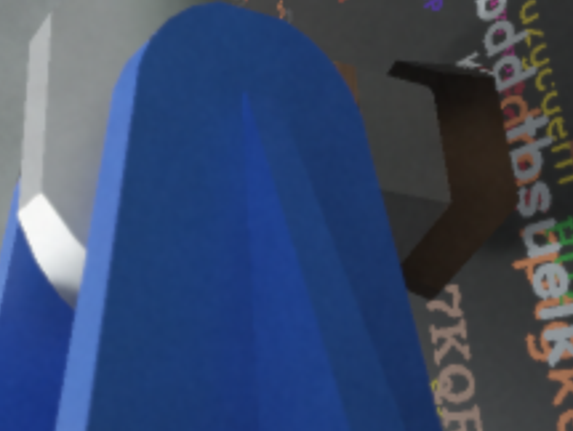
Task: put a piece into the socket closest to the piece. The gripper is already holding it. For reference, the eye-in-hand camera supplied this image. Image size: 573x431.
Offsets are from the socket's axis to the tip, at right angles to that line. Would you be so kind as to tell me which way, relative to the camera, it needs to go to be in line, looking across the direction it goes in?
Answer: Toward the camera
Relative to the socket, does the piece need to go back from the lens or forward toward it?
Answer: Forward toward the lens, 1.2 mm.
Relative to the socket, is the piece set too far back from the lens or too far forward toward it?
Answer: Too far back from the lens, 1.2 mm.
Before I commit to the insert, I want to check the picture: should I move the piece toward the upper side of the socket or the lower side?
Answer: Move it toward the upper side in the picture.
